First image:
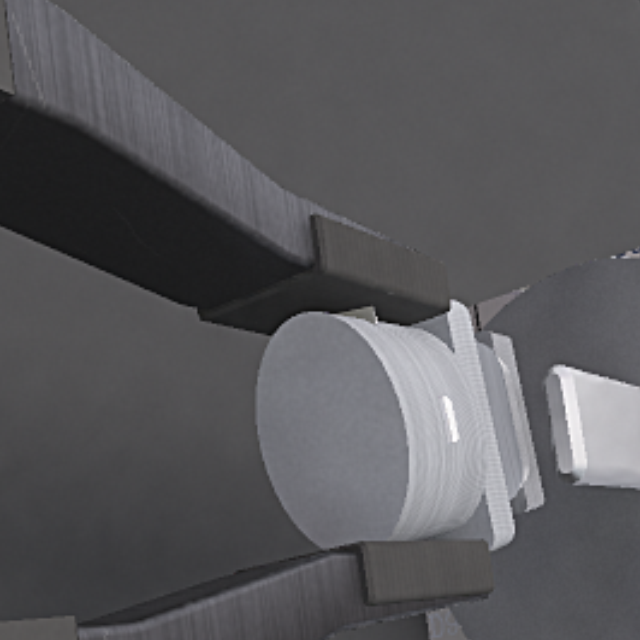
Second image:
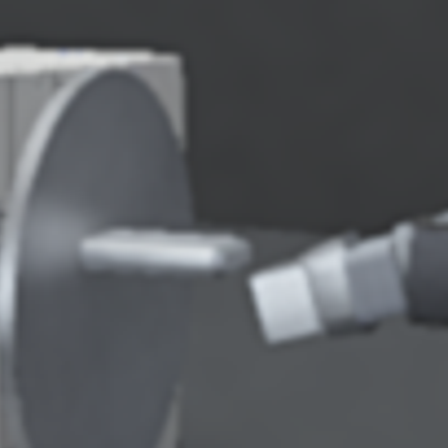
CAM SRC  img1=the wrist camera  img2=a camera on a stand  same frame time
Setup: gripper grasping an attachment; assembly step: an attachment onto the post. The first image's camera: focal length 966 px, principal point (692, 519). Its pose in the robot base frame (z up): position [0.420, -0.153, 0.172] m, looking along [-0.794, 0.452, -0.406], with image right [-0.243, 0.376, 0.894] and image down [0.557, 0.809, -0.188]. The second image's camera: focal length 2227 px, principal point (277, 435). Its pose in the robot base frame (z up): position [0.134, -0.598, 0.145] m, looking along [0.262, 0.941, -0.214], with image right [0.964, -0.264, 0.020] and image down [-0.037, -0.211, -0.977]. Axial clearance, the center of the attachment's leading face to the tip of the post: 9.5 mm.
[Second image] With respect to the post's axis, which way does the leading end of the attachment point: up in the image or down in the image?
Down
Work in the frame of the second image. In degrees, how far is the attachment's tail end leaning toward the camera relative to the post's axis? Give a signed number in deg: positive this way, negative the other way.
-7
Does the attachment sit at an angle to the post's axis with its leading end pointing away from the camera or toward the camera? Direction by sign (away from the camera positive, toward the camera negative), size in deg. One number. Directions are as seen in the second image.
-7
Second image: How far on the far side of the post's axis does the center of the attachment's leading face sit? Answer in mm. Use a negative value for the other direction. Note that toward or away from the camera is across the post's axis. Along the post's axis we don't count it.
+1.3
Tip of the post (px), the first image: (559, 423)
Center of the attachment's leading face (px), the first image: (487, 429)
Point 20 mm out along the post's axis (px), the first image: (499, 412)
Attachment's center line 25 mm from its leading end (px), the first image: (441, 431)
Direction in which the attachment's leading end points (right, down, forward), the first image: [0.10, -0.11, 0.99]
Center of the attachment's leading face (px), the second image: (272, 305)
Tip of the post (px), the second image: (236, 258)
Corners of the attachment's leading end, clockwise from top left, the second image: (250, 277), (276, 265), (293, 330), (269, 347)
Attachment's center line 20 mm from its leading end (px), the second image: (354, 284)
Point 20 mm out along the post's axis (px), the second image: (316, 264)
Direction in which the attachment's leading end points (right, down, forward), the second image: [-0.95, 0.23, 0.21]
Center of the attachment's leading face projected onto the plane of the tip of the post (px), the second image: (235, 302)
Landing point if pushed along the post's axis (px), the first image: (516, 433)
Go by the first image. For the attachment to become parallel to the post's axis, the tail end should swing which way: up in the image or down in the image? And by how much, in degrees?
Up, 3°
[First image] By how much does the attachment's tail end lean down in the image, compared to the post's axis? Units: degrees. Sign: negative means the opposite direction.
+3
